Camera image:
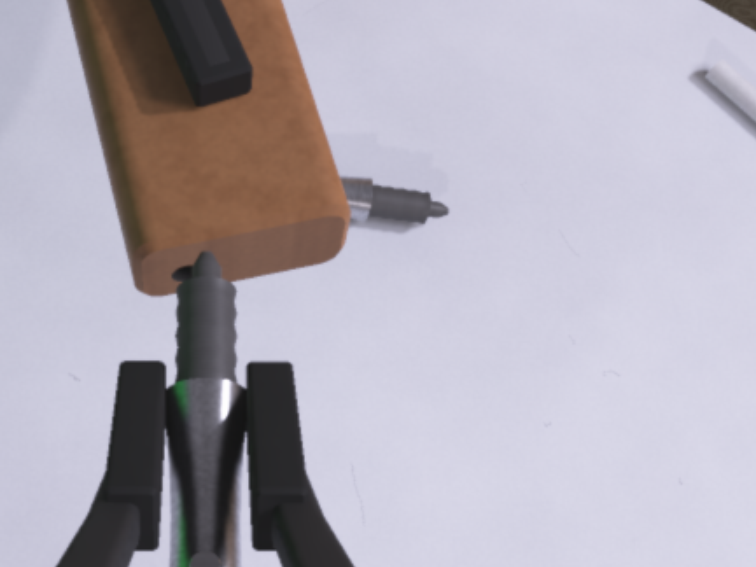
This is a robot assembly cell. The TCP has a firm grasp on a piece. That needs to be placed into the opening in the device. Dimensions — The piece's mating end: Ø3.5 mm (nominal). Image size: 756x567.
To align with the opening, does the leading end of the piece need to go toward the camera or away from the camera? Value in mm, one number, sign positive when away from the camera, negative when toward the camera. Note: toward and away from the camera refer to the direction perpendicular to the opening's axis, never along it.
8.8
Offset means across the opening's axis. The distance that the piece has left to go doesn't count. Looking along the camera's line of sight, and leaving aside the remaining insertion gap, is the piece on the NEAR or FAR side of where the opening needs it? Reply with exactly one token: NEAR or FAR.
NEAR
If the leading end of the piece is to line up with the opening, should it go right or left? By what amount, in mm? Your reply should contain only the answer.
Left, 2.8 mm
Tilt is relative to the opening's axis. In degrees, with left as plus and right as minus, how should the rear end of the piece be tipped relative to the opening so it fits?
-13.2°
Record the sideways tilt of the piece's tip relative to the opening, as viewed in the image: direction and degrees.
Right, 13.2°
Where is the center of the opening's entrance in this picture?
(187, 273)
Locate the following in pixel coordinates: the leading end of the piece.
(206, 253)
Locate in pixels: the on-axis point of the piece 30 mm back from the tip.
(205, 498)
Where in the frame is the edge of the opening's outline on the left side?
(171, 277)
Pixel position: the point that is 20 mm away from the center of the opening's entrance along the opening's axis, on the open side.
(224, 418)
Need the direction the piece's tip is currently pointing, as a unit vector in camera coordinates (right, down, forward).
[0.00, -0.92, 0.40]
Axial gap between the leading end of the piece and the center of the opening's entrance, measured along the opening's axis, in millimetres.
2.9 mm
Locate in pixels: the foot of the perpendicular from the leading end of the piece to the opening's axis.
(192, 293)
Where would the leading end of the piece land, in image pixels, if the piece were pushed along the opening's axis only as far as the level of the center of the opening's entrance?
(200, 232)
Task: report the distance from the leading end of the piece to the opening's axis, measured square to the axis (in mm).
9.2 mm
